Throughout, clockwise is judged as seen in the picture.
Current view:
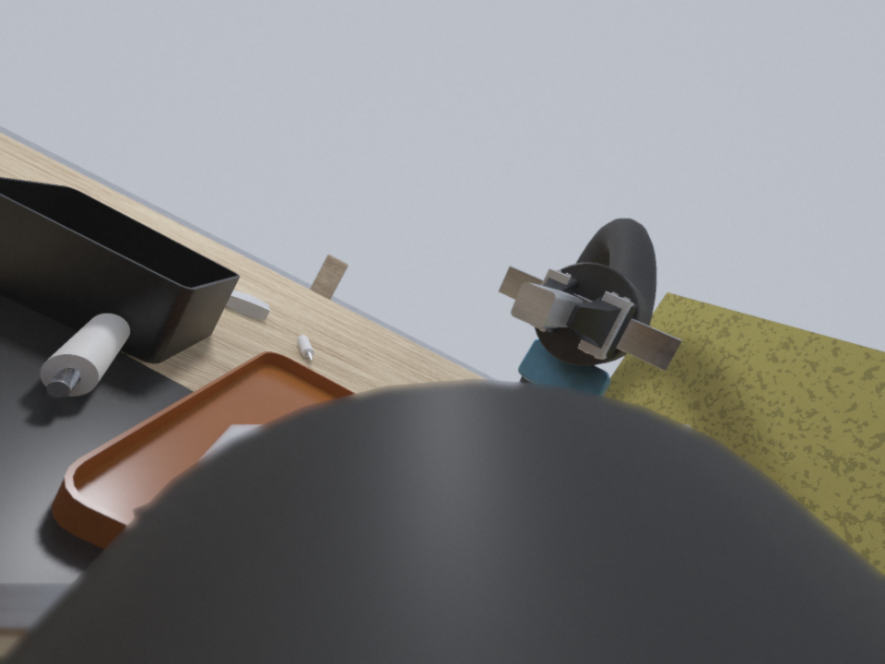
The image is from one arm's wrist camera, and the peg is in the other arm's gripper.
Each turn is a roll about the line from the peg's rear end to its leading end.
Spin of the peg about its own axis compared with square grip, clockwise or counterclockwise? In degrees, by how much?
counterclockwise, 2°
